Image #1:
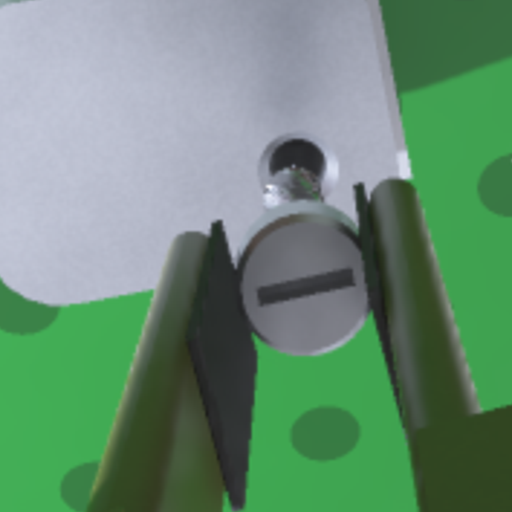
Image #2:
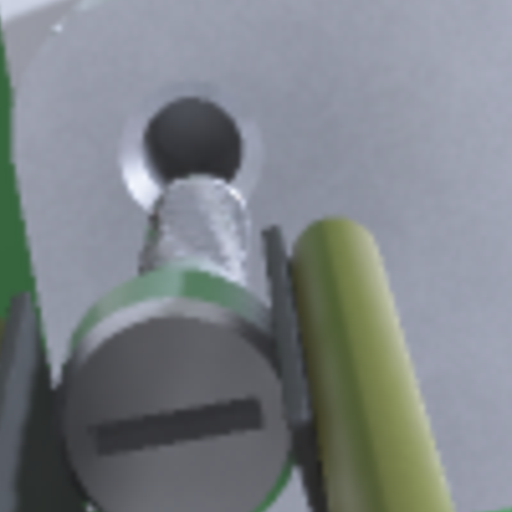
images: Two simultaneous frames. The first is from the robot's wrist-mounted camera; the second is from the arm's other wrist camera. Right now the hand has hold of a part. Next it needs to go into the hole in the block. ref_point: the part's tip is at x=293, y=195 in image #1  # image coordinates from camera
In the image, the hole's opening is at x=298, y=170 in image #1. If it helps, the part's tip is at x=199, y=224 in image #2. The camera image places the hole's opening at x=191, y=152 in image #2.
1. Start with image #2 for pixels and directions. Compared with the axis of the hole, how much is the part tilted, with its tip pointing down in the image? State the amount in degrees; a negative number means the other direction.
-8
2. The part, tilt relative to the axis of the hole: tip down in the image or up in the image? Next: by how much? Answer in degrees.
Up, 8°
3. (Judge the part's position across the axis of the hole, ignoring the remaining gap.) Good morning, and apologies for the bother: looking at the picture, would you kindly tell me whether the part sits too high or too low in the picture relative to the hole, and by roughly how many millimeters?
Too low, by 2.9 mm
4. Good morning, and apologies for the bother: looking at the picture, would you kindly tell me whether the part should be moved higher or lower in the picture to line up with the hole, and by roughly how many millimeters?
Higher, by 2.9 mm
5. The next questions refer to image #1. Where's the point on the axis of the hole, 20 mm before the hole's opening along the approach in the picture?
x=301, y=230
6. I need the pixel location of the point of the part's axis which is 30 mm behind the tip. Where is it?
x=303, y=268
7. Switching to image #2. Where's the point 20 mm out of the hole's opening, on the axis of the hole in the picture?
x=186, y=196
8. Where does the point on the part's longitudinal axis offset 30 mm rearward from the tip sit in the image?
x=181, y=385
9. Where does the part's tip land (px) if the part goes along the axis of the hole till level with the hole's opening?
x=202, y=188
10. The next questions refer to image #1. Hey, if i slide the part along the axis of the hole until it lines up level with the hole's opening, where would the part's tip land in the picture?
x=291, y=152
